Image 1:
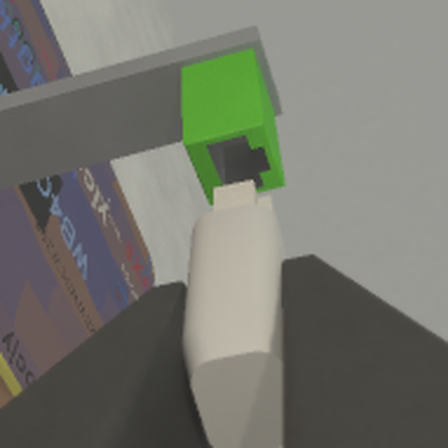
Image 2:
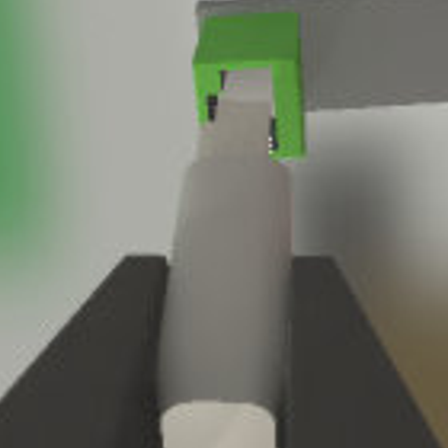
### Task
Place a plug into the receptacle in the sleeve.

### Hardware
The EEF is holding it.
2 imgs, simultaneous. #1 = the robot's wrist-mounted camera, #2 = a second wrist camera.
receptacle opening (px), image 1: [236, 166]
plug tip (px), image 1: [241, 214]
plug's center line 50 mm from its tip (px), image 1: [245, 397]
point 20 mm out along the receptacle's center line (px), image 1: [243, 242]
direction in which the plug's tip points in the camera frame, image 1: [-0.08, -0.47, 0.88]
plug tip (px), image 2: [245, 136]
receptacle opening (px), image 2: [249, 111]
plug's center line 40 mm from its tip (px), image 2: [227, 363]
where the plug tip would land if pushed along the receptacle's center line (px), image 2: [249, 106]
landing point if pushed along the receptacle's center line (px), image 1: [237, 169]
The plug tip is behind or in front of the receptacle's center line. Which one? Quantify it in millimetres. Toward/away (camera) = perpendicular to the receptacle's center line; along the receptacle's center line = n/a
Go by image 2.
in front, 1 mm
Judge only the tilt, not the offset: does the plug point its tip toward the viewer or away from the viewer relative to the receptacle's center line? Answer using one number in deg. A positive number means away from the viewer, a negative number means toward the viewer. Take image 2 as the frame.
-16
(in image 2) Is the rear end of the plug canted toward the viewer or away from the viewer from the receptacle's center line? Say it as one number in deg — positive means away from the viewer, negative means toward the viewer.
16
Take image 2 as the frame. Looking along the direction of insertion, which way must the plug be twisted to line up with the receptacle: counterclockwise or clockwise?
counterclockwise
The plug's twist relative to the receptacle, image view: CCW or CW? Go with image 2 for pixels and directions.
CW
